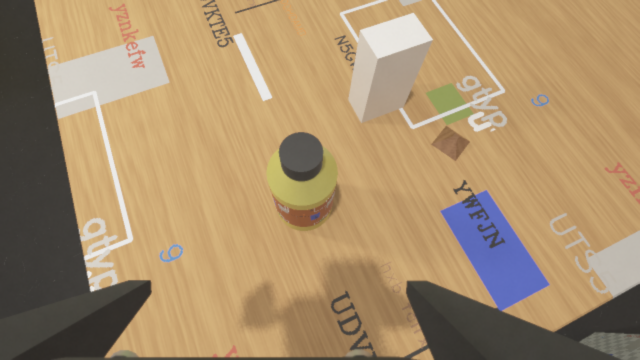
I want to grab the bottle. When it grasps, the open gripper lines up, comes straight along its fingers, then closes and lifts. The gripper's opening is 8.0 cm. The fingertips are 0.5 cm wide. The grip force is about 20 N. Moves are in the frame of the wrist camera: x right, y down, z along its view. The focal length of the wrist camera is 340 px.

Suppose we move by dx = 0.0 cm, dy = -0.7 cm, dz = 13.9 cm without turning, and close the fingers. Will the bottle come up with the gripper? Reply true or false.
false

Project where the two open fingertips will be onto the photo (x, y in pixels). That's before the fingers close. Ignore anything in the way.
[247, 215] and [357, 216]

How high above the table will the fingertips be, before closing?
5.9 cm
